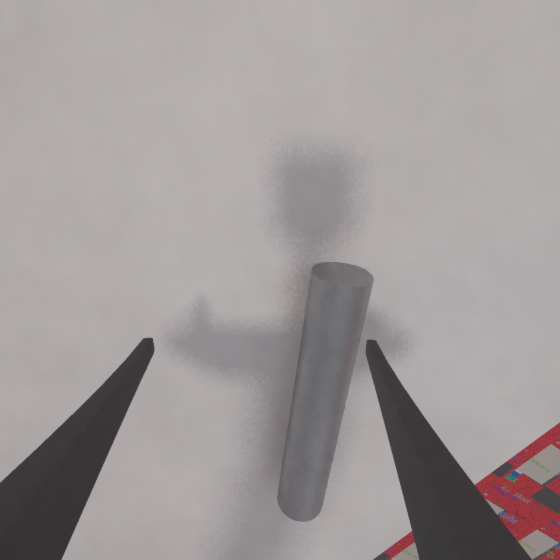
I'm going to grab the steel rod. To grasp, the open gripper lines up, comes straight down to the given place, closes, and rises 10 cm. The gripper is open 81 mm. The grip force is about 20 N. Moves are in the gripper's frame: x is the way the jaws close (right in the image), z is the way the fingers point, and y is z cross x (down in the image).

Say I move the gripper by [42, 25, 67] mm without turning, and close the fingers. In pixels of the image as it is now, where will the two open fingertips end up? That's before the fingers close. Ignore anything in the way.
[271, 316] and [415, 317]

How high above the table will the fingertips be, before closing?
12 mm

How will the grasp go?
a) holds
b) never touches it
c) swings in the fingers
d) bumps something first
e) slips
c

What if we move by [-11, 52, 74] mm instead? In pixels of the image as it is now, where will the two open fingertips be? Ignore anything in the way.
[185, 348] and [318, 349]

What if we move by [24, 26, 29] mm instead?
[229, 357] and [399, 359]

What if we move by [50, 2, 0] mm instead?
[283, 349] and [497, 351]

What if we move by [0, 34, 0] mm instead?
[164, 412] and [358, 415]
